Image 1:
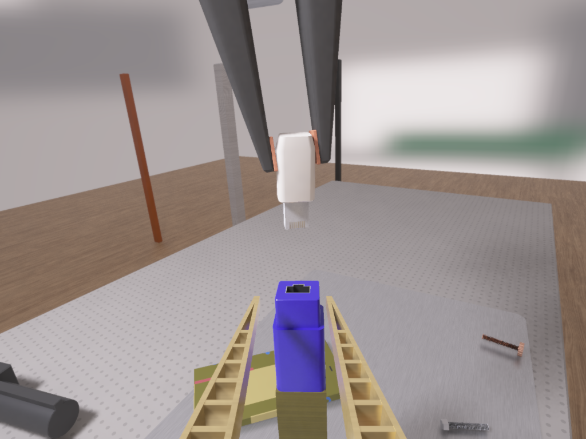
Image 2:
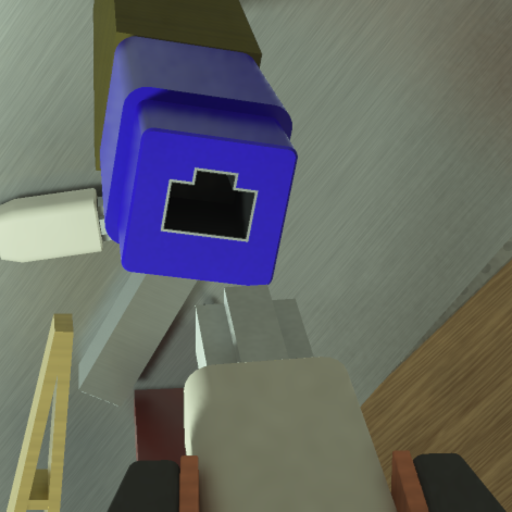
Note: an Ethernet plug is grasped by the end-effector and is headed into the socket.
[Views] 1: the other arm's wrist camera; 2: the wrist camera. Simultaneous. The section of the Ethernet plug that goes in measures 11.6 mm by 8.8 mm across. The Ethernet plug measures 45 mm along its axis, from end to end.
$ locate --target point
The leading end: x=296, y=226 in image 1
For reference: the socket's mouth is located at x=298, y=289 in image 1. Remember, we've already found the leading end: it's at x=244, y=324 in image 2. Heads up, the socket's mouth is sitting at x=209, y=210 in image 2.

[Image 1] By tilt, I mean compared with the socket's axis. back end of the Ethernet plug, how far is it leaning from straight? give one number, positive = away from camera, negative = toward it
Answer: -9°

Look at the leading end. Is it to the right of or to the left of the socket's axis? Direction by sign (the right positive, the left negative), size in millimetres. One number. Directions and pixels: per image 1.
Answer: 0.4

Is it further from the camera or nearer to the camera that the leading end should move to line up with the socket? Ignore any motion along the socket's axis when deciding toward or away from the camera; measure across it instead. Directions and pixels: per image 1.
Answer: further

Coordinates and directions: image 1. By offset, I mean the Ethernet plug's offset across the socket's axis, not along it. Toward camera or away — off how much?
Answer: 1.1 mm toward the camera.

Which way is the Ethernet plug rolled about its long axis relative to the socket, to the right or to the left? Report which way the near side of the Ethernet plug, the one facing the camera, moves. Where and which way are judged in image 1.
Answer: right

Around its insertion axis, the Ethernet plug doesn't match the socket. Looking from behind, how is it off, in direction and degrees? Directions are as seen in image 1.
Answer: Counter-clockwise by 11°
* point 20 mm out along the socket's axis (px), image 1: x=296, y=254
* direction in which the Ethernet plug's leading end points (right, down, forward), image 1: [0.02, 0.91, 0.41]
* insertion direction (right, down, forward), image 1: [0.04, 0.97, 0.26]
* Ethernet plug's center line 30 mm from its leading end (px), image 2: x=289, y=507
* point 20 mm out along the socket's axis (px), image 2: x=226, y=264
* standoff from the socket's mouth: 35.5 mm
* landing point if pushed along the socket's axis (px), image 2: x=211, y=218
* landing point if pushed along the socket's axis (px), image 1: x=298, y=290
